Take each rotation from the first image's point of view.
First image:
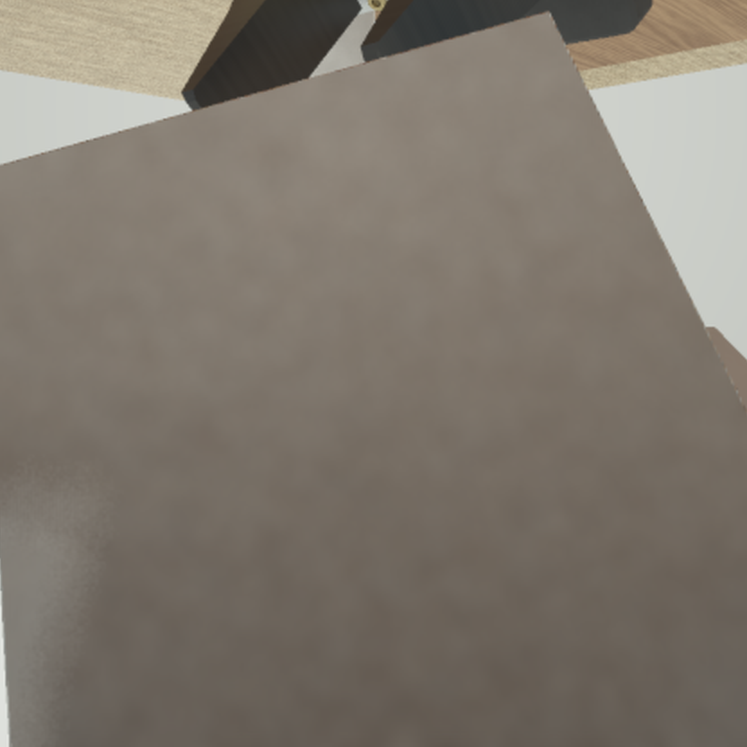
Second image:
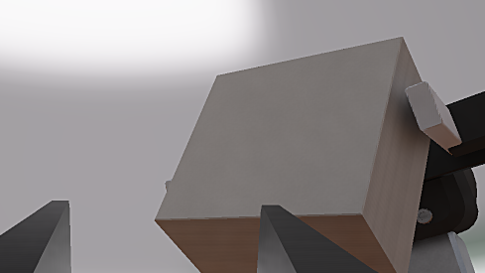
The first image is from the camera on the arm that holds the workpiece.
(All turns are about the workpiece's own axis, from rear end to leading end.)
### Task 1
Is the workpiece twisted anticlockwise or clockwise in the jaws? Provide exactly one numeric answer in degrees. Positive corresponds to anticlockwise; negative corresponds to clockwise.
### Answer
+18
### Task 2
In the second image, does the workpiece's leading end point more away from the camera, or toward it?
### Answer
toward
